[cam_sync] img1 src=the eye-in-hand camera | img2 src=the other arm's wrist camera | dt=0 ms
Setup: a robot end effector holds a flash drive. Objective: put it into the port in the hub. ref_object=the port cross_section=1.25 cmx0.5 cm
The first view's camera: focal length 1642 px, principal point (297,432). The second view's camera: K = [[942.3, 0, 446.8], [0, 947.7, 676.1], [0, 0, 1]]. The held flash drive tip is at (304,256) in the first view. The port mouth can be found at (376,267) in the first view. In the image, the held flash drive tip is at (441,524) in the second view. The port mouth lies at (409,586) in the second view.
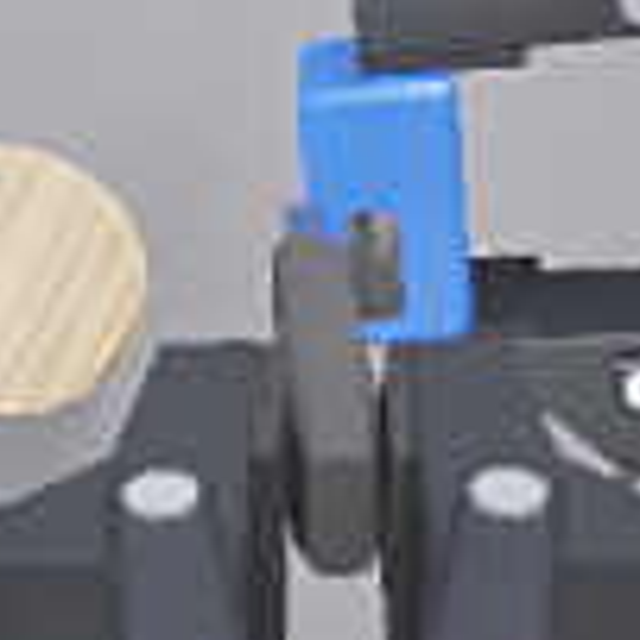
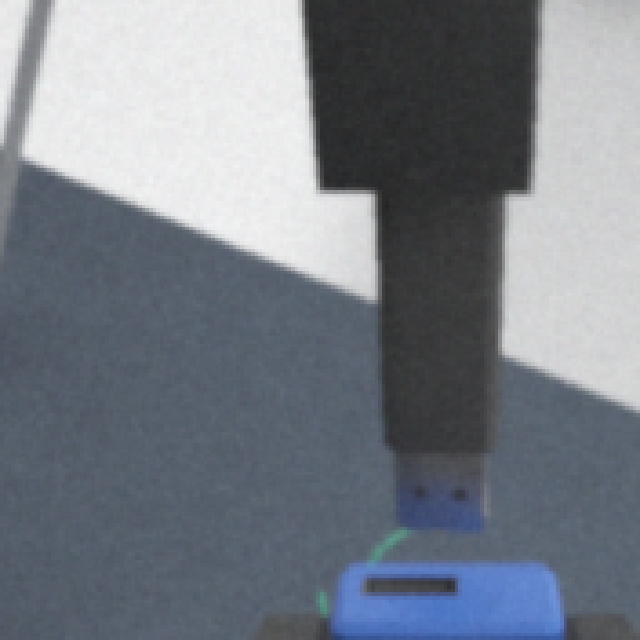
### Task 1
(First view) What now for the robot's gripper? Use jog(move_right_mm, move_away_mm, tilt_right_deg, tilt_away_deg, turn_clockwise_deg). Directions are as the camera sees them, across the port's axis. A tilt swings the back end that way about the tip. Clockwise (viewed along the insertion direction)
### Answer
jog(7.7, 3.7, -4, 0, -5)
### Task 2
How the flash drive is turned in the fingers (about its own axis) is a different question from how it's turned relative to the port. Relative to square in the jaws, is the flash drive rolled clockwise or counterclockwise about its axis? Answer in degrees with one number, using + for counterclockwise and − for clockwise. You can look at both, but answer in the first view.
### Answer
0
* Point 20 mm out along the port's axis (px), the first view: (382,345)
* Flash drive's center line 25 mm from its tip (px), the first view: (319,357)
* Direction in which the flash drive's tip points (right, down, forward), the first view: [-0.05, -0.47, 0.88]
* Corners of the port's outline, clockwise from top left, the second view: (364,576), (456,576), (456,595), (362,595)
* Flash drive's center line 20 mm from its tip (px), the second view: (441,381)
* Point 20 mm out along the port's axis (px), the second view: (406,442)
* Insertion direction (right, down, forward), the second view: [0.00, 0.82, 0.58]
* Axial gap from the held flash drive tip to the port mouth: 5 mm
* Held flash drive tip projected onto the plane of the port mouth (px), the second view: (441,559)
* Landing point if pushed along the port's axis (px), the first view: (305,237)
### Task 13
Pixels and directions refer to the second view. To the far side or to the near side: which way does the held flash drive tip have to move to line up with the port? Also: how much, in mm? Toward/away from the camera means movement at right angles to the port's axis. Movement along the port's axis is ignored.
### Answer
Near side, 7 mm
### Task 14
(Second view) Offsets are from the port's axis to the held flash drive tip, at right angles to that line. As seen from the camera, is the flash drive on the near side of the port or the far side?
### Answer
far
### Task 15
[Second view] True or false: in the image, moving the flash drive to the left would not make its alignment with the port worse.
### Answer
True
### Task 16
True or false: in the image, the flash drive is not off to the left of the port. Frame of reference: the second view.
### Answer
True
